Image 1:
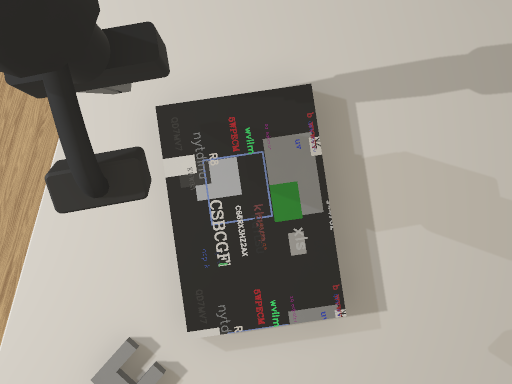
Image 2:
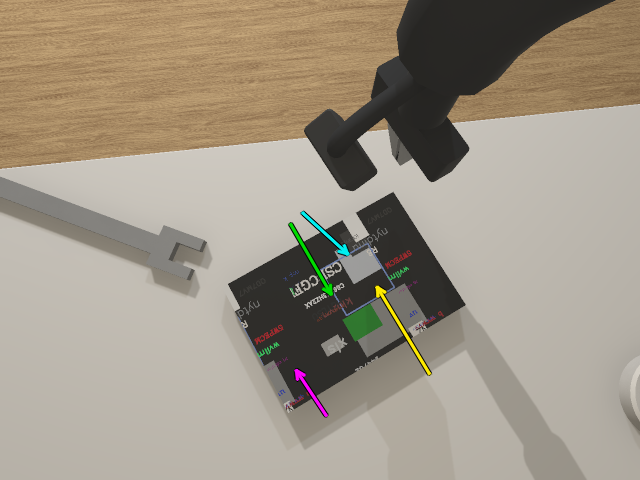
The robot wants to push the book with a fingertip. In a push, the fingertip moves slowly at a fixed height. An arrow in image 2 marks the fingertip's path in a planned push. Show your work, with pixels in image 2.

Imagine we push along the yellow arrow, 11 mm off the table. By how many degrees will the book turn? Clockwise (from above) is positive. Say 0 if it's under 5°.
Center of mass: (343, 296)
Path: (429, 373) to (377, 287)
Looking along the push, its line passes 38 mm right of the center of mass.
Pushing on the right turns it counterclockwise.
Answer: -22
